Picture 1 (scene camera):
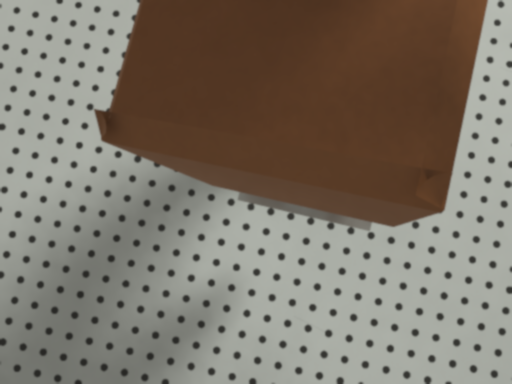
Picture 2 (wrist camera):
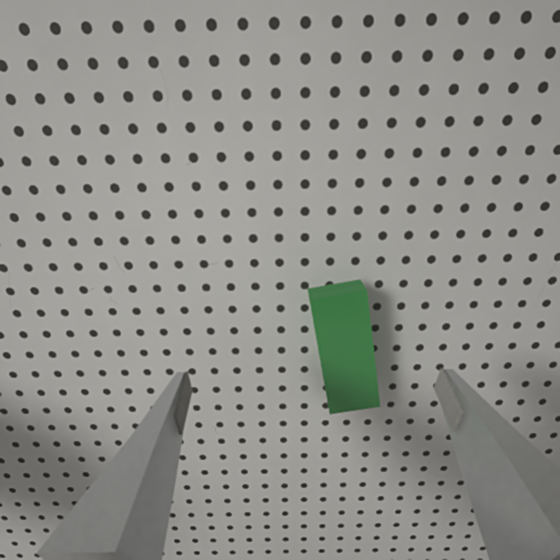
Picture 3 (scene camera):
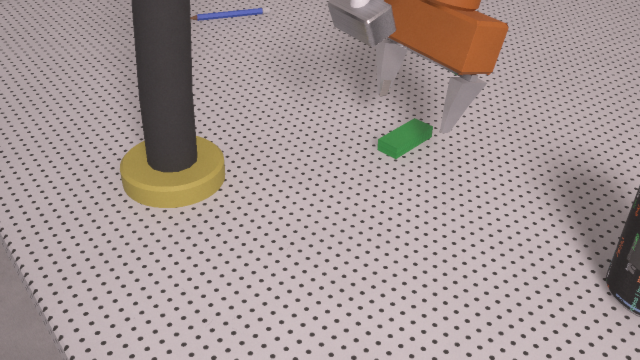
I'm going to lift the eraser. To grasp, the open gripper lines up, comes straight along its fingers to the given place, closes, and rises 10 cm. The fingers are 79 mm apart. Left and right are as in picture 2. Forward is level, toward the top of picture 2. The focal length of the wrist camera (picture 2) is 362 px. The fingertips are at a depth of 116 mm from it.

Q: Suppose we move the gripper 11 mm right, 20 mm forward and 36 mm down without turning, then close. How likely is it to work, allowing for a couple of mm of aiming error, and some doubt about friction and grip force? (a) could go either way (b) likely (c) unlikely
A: a
